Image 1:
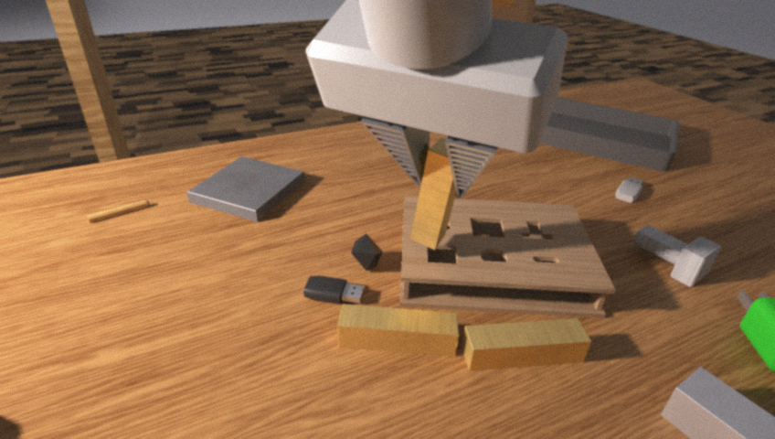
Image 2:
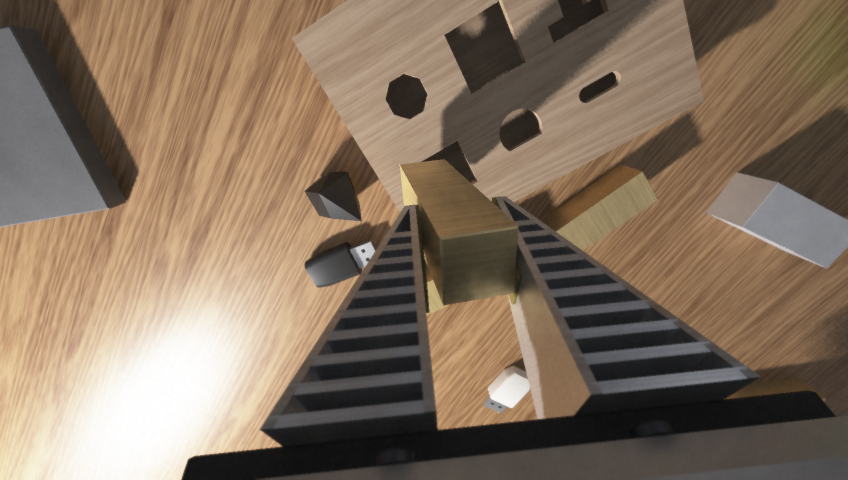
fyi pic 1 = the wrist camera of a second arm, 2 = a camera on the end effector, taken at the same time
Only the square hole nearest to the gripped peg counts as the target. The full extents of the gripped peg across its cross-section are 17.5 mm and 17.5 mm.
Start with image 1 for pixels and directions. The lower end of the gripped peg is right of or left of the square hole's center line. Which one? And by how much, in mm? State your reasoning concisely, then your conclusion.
Leading end at [427, 237], square hole at [442, 253]
Gap along the axis ≈ 10.2 mm
Pushed straight in, it lands at [426, 249]
Its miss has a component of 15.9 px left
Scale that way ≈ 1.52 px/mm
Offset = 15.9 / 1.52 = 10.5 mm
Final answer: 10.5 mm left

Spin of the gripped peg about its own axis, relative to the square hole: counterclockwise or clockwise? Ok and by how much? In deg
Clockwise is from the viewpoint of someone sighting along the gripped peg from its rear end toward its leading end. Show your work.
Across its leading end, its midline runs from [416, 232] to [439, 242]
Matched to the square hole, that would run from [415, 235] to [440, 239]
So it's rolled about 25° clockwise
Final answer: 25° clockwise

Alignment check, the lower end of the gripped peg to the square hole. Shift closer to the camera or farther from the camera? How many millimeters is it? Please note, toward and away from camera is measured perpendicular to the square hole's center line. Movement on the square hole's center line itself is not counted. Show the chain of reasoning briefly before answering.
Image 1: leading end at [427, 237], square hole at [442, 253]
Image 2: leading end at [423, 183], square hole at [447, 173]
Let g be the gap along the axis, d the offset away from image 1's camera, and s the offset to the right in image 1
s ≈ -10.4 mm
In image 1 it looks 9.5 mm out along the axis: 0.79 g + 0.61 d + 0.01 s = 9.5
In image 2 it looks -1.0 mm out along the axis: 0.24 g - 0.97 d + 0.1 s = -1.0
Solving: g = 10.2 mm, d = 2.5 mm
Final answer: 2.5 mm closer

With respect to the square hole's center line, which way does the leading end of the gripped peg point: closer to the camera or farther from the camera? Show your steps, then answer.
If it were straight, the gripped peg would be seen about 54° from end-on
It's seen about 49° from end-on
Its rear end leans 54 - 49 = 5° closer to the camera, so its leading end points farther from the camera
Final answer: farther
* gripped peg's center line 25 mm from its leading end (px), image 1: [434, 207]
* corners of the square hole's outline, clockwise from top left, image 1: [427, 244], [455, 245], [457, 263], [427, 262]
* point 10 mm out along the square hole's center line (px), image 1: [443, 241]
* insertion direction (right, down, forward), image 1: [-0.03, 0.83, 0.56]
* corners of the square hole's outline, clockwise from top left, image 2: [416, 164], [457, 140], [477, 181], [438, 203]
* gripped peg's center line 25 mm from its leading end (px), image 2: [437, 204]
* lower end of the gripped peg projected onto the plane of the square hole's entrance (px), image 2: [422, 177]

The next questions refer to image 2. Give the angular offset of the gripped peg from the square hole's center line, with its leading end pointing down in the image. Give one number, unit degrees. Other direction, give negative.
-2

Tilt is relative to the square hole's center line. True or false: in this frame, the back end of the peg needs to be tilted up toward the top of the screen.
True

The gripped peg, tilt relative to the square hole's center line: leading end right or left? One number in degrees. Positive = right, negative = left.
-8

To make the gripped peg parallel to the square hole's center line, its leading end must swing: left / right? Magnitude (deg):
8° right
